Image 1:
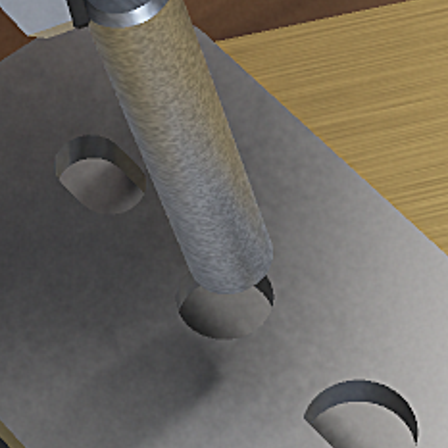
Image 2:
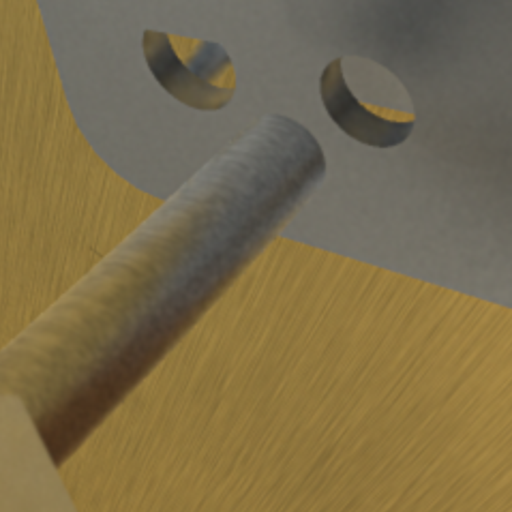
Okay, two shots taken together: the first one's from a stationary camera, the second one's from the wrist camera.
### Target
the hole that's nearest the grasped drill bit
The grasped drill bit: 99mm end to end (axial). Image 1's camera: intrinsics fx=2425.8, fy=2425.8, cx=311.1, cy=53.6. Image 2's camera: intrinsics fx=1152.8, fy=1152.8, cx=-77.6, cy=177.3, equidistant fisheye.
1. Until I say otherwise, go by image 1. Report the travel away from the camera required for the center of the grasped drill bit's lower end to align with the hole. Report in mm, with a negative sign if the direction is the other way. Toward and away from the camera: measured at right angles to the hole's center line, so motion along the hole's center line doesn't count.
2.4
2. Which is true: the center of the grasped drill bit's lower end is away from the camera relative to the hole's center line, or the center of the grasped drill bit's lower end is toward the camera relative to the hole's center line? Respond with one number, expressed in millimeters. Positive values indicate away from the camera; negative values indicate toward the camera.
-2.4
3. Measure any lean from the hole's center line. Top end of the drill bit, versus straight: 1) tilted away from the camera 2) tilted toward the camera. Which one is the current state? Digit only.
2
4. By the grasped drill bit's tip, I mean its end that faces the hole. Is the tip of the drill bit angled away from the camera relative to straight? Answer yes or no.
yes
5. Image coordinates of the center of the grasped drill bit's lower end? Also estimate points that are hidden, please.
x=232, y=261
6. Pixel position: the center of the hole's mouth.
x=224, y=297
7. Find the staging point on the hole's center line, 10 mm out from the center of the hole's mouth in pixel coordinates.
x=222, y=241
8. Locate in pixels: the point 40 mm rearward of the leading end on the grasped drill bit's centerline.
x=135, y=13
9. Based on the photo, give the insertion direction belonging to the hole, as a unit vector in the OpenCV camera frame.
[-0.01, 0.62, 0.79]
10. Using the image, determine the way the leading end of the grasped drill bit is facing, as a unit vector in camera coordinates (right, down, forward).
[0.17, 0.58, 0.80]
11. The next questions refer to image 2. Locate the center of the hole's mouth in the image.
x=366, y=102
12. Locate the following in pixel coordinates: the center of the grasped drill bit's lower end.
x=286, y=154
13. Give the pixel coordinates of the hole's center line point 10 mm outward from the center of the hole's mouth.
x=312, y=167
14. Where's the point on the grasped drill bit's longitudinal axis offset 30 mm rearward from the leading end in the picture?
x=83, y=357
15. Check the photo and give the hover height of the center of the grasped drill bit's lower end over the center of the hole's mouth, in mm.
10.1 mm
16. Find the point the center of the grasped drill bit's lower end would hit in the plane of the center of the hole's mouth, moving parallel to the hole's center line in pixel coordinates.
x=342, y=89
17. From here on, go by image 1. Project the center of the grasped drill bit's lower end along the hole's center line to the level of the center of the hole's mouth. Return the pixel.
x=234, y=317
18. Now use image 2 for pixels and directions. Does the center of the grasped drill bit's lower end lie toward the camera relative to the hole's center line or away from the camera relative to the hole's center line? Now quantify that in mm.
Away, 0.9 mm
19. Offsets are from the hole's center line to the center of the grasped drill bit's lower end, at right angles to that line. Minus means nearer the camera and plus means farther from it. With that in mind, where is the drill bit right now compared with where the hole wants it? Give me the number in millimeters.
+0.9 mm
